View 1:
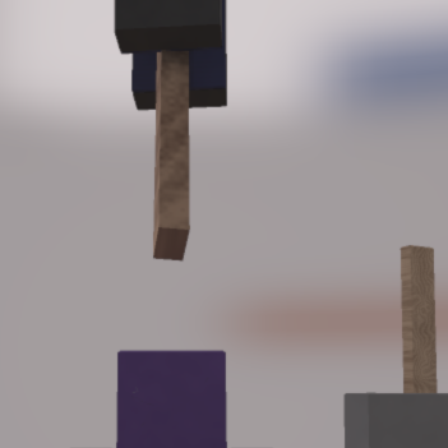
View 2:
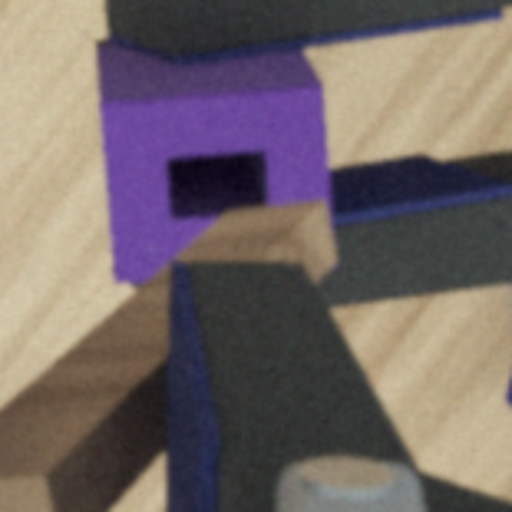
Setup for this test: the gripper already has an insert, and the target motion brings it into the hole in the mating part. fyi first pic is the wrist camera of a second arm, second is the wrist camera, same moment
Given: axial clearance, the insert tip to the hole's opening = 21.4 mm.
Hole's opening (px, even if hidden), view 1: [171, 362]
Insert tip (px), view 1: [171, 244]
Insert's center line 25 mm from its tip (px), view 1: [171, 145]
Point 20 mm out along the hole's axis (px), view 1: [171, 259]
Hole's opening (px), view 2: [218, 185]
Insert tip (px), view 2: [281, 235]
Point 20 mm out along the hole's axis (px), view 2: [231, 234]
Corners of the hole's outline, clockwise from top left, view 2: [165, 158], [265, 150], [270, 212], [170, 220]
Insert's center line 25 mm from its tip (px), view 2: [202, 312]
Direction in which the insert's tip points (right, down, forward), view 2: [0.36, -0.15, 0.92]
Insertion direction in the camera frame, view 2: [0.02, -0.14, 0.99]
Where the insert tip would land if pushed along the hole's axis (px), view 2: [262, 183]
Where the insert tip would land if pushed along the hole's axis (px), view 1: [171, 357]
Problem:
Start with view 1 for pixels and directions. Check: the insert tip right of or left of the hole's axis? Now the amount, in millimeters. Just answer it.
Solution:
0.1 mm left
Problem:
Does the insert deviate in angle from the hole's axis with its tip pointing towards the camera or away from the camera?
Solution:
Towards
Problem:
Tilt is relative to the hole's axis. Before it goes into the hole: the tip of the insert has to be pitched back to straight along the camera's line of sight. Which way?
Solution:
Away from the lens
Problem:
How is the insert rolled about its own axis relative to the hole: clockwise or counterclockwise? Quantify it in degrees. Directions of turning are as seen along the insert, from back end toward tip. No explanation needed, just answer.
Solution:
7° counterclockwise
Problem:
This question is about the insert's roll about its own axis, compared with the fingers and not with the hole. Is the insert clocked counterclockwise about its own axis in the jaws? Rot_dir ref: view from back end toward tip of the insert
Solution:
Yes
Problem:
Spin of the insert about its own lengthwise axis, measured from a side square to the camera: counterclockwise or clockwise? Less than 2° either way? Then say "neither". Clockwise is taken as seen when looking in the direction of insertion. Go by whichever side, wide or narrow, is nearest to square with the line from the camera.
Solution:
Counterclockwise
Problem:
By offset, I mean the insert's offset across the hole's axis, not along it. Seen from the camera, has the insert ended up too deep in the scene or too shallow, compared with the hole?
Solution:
Too shallow
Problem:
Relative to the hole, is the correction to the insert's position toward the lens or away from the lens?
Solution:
Away from the lens
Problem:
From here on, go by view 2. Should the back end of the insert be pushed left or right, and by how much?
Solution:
Right, 20°
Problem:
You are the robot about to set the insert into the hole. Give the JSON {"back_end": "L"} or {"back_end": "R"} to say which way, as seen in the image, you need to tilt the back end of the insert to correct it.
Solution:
{"back_end": "R"}
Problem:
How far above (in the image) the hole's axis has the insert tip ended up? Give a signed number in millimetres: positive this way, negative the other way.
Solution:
0.3
